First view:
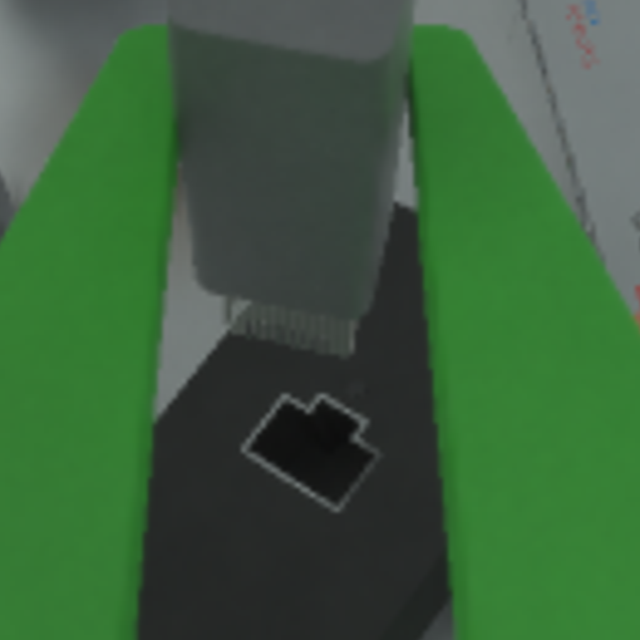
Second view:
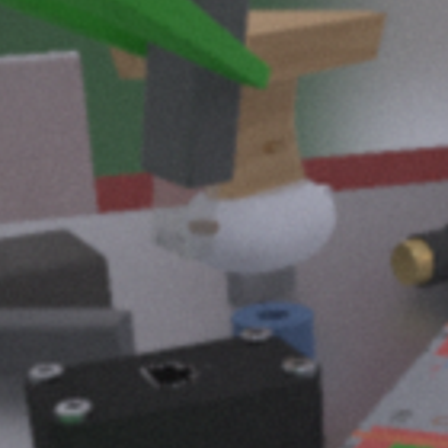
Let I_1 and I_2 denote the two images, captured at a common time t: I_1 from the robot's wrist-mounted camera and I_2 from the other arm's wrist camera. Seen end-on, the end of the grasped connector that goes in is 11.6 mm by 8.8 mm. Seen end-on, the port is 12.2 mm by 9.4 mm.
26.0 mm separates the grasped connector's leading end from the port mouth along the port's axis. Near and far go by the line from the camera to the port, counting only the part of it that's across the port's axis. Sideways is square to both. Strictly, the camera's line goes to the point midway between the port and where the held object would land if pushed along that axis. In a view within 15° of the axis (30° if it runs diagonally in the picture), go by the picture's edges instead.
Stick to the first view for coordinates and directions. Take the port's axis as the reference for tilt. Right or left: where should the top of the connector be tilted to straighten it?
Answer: left
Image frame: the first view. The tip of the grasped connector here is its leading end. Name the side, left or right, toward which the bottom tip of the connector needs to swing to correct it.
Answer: right
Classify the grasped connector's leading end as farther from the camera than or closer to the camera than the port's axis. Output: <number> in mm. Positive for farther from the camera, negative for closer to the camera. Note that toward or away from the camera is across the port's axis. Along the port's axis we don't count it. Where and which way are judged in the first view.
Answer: 3.3
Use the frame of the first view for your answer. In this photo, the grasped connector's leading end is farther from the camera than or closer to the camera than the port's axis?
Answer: farther
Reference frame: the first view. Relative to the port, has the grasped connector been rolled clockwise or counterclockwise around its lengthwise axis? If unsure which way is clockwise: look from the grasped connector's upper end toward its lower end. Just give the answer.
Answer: counterclockwise
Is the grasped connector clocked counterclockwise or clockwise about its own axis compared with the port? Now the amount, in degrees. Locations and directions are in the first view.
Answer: counterclockwise, 24°
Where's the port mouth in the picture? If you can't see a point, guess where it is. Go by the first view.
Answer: (310, 452)
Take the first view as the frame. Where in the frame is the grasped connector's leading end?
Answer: (295, 314)
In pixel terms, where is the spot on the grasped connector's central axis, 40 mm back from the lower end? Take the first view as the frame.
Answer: (295, 79)
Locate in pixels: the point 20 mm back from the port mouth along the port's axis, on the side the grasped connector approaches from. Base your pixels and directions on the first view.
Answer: (275, 387)
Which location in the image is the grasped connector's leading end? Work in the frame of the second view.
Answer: (181, 248)
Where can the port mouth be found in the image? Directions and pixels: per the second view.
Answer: (167, 375)
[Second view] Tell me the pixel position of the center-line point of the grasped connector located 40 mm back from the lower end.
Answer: (196, 42)
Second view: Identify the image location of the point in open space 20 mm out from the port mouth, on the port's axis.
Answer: (158, 282)
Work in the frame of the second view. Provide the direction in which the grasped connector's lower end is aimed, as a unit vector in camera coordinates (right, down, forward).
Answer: [-0.11, 0.86, 0.50]
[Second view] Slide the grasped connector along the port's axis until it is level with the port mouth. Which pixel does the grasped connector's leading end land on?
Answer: (192, 369)
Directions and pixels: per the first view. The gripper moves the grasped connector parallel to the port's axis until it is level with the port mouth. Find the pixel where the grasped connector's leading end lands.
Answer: (337, 408)
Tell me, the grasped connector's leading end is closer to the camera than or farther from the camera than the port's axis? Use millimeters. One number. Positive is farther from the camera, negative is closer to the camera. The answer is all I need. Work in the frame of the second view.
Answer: 2.2
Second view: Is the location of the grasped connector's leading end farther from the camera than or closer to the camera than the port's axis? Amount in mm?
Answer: farther, 2.2 mm
